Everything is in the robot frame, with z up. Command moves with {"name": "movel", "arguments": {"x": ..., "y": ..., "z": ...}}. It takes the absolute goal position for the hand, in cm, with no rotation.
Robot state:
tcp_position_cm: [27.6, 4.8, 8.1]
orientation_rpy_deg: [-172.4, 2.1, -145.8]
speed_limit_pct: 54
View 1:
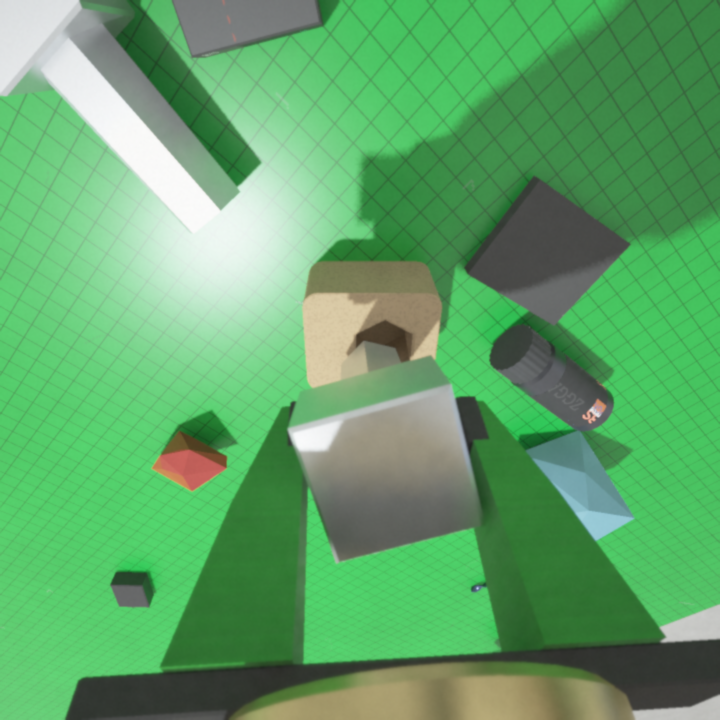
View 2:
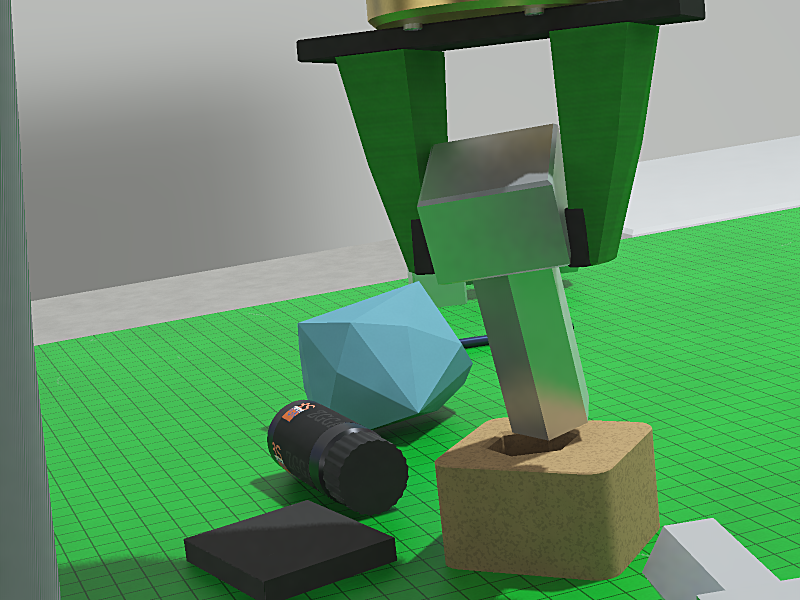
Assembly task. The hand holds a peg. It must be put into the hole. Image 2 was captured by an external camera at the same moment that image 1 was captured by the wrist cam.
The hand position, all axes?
[27.6, 4.8, 8.1]
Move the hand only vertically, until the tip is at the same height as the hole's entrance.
{"name": "movel", "arguments": {"x": 27.6, "y": 4.8, "z": 7.5}}
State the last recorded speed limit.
54%
